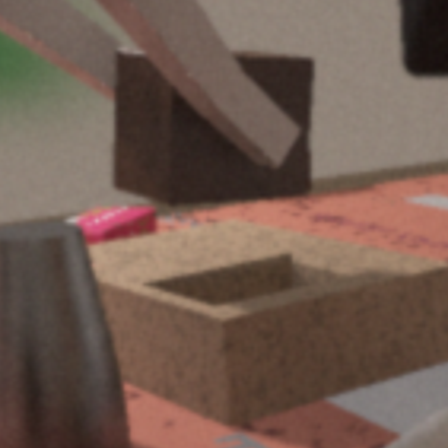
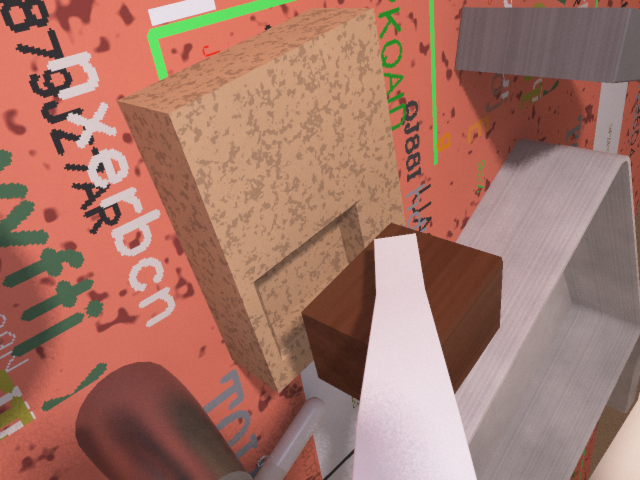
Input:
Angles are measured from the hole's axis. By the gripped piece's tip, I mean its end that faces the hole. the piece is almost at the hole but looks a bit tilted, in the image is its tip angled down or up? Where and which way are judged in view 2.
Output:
its tip is angled down.
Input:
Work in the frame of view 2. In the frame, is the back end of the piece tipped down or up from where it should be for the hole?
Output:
up
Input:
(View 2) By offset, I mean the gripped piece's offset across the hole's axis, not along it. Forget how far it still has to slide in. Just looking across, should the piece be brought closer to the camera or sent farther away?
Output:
farther away
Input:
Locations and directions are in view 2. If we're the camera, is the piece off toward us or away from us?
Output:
toward us
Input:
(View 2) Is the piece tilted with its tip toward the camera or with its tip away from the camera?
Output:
It's tilted 6° with its tip toward the camera.
